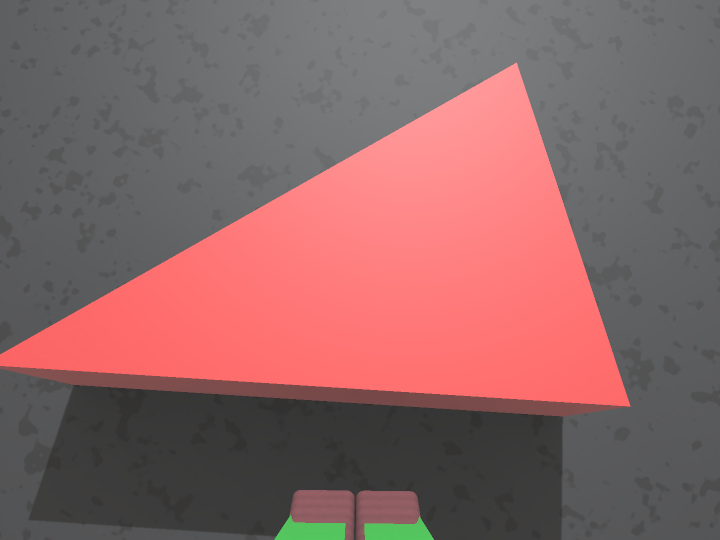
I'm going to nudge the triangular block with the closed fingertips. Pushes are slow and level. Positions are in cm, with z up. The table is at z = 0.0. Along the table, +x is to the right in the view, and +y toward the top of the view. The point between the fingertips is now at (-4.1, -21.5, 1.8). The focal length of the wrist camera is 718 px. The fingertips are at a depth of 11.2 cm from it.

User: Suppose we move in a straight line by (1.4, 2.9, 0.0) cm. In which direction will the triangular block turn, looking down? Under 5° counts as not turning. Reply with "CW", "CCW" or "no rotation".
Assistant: CCW

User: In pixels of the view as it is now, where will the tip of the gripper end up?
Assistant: (440, 328)

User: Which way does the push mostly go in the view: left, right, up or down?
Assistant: up
